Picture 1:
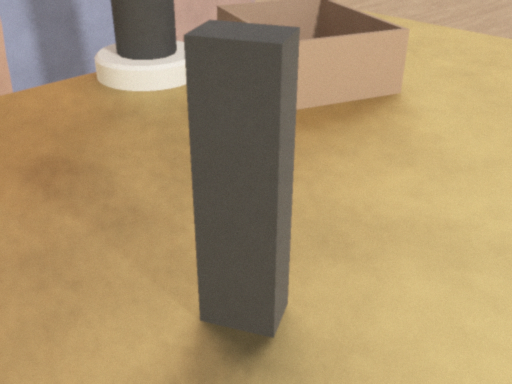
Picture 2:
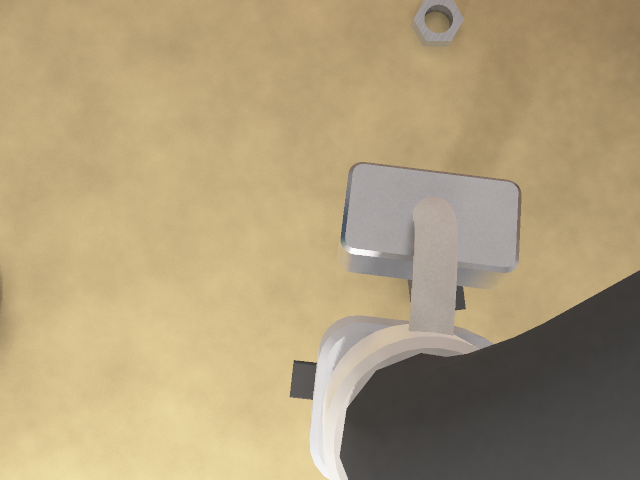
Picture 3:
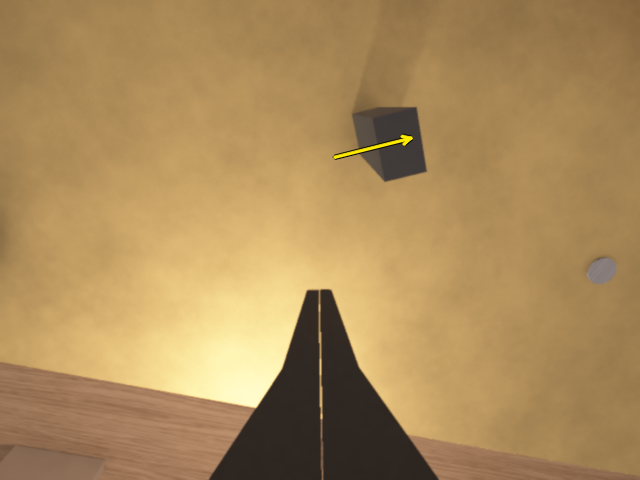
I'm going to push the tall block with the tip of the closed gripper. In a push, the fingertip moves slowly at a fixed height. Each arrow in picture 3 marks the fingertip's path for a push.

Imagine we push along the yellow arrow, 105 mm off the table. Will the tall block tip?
Yes
